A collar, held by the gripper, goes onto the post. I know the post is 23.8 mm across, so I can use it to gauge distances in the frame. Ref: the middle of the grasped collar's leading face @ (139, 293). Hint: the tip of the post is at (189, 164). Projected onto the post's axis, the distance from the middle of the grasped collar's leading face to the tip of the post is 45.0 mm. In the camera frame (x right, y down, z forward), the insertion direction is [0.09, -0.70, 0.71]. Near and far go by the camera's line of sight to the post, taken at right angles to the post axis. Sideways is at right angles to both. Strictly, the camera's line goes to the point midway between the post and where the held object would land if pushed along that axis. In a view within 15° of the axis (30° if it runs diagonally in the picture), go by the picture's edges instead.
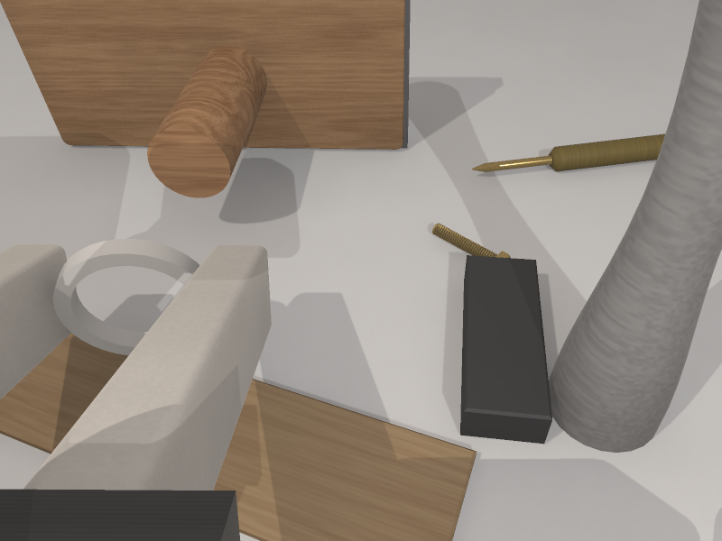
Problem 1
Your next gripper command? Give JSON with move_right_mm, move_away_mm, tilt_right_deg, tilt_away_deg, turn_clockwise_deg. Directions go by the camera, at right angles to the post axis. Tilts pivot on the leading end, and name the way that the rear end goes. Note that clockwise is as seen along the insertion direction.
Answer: {"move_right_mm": -3.4, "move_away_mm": -5.2, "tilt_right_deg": -10, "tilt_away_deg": 6, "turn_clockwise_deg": 0}
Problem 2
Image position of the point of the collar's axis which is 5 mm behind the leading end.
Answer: (136, 309)
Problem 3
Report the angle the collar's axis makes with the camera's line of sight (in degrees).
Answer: 47
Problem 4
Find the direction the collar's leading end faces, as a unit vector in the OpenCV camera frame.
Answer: [-0.12, -0.69, 0.71]
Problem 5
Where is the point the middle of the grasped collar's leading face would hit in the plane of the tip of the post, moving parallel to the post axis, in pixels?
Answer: (193, 182)
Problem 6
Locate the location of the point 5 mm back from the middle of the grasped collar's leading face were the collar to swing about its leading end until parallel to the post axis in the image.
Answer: (132, 309)
